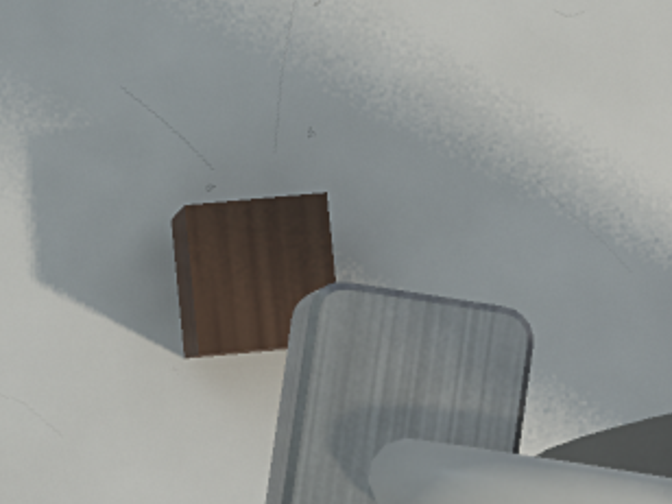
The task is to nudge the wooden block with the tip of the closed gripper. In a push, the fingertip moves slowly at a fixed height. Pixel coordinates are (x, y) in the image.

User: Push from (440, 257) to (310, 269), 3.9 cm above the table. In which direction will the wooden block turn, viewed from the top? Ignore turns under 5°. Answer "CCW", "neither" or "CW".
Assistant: neither
